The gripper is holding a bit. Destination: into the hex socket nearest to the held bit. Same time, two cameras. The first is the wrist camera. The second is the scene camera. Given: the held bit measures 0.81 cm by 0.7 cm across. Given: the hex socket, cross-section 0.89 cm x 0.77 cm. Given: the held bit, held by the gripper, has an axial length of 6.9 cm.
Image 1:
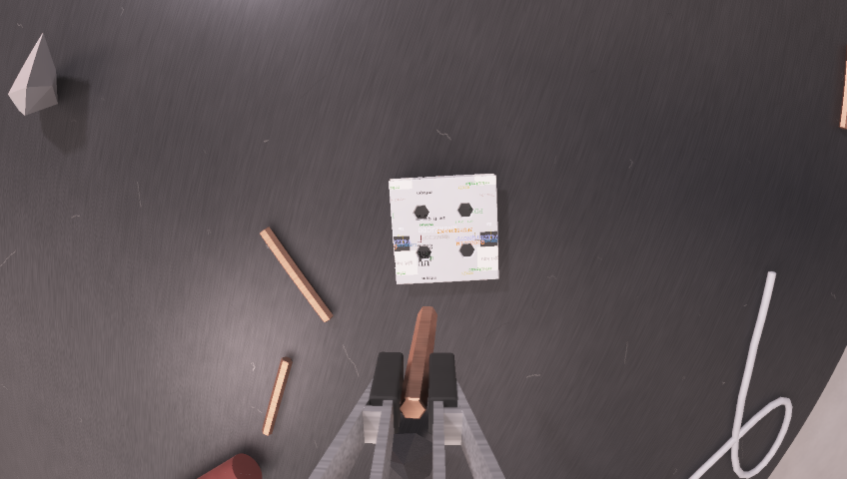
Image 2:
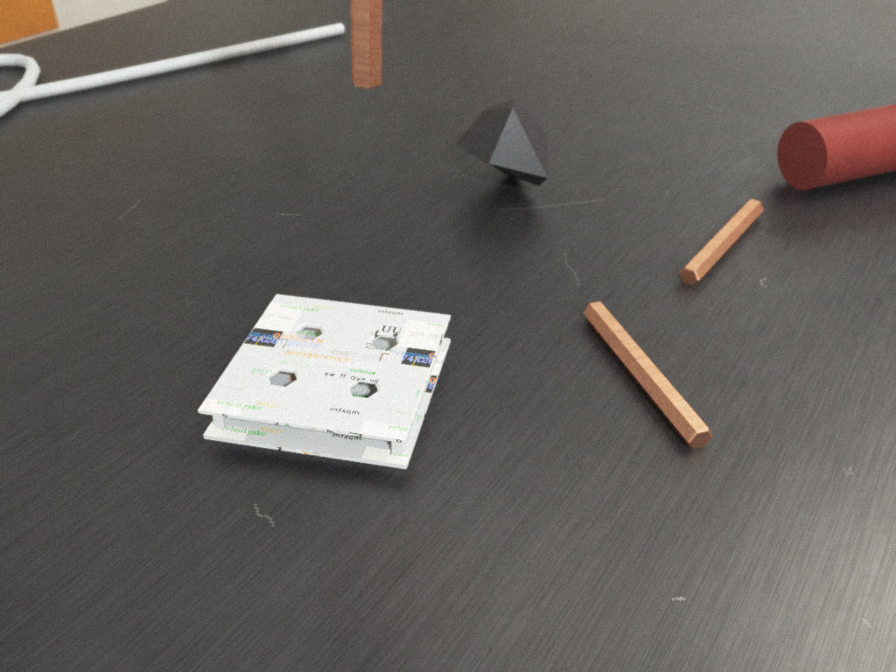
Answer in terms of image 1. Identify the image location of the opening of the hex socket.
x=424, y=252

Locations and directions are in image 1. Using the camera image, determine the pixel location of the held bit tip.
x=427, y=313

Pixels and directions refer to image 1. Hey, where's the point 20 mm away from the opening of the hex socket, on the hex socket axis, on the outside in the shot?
x=423, y=262

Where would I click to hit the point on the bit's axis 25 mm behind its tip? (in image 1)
x=423, y=340

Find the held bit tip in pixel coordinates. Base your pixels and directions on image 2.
x=366, y=84

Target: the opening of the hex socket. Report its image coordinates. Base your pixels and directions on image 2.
x=384, y=340

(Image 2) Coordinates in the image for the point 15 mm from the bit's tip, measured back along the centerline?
x=366, y=25

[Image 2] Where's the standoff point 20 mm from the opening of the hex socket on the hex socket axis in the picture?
x=381, y=286

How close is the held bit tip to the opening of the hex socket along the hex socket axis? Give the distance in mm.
79.9 mm

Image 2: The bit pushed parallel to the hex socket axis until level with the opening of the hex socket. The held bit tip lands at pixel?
x=379, y=332

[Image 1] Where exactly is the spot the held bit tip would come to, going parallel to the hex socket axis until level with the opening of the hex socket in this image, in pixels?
x=429, y=259

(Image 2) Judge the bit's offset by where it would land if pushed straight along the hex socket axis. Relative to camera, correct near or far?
Near

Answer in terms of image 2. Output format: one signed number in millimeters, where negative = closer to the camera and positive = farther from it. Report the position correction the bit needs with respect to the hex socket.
-4.7

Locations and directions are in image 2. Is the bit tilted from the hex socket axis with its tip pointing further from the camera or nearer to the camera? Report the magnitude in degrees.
further, 1 degree

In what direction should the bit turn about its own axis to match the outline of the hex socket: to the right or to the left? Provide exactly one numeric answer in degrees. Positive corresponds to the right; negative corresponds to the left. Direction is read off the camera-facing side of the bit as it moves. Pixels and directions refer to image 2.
4

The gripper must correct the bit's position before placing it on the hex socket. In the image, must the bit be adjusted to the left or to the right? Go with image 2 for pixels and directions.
To the right

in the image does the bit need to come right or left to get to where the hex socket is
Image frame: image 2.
right

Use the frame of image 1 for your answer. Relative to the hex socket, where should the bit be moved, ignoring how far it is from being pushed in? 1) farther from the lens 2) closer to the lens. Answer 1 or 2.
2

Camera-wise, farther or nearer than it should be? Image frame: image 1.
Farther
